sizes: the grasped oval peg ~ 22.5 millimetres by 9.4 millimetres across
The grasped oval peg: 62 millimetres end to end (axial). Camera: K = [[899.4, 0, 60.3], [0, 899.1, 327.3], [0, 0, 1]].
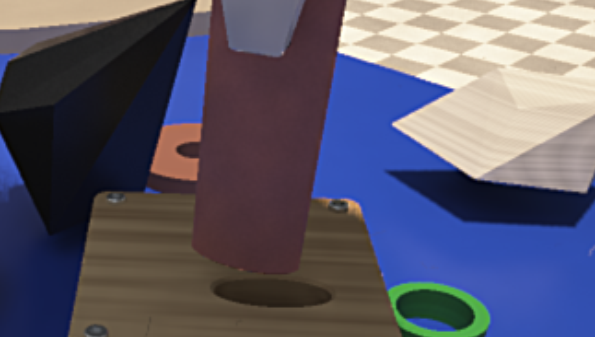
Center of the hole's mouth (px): (272, 290)
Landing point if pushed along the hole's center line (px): (240, 287)
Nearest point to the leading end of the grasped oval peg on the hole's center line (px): (276, 262)
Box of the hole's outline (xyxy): [214, 275, 332, 305]
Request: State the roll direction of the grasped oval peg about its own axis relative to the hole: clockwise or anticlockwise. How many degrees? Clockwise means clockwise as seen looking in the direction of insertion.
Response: 19° clockwise
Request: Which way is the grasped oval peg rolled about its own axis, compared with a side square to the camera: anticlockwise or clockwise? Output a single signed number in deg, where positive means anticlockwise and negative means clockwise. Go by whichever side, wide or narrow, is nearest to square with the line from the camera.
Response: -13
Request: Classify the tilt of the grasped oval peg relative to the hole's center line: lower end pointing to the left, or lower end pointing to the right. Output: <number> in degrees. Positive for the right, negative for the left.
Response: -1
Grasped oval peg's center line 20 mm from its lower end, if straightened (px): (253, 170)
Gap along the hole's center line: 7 mm
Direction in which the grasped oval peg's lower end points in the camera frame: [0.02, 0.77, 0.64]
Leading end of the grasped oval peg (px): (243, 259)
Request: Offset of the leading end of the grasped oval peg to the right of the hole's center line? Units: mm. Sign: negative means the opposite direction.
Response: -7
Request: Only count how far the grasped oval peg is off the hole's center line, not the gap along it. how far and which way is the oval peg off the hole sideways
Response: 7 mm left
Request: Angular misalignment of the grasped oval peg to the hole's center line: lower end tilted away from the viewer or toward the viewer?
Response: Away
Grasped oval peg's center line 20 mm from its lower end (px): (254, 174)
